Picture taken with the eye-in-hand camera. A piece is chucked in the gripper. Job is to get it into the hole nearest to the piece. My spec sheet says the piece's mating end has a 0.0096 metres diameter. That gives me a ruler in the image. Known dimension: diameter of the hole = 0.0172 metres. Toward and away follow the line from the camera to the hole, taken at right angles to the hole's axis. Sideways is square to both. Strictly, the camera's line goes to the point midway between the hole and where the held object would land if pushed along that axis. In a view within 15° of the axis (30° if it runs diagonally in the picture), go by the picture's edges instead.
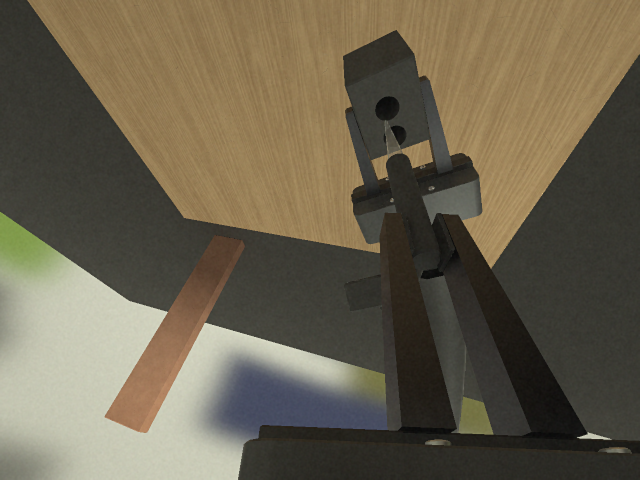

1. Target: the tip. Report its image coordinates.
(385, 121)
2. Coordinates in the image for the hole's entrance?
(387, 108)
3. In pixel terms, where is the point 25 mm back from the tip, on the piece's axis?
(390, 139)
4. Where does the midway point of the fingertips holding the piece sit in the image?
(416, 223)
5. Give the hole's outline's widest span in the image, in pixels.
26 px
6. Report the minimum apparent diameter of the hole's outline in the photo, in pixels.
23 px
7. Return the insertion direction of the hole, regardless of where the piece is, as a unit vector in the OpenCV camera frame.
[0.05, -0.70, 0.71]
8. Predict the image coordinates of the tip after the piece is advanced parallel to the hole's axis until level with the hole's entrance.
(382, 110)
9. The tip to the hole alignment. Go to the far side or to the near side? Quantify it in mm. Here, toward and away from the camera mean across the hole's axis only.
0.0 mm
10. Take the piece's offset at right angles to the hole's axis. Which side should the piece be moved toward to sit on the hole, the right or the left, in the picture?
right
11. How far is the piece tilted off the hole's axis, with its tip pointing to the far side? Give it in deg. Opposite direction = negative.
-2
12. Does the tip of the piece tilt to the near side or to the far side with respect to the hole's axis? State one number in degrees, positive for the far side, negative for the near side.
-2
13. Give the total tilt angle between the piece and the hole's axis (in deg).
2 degrees
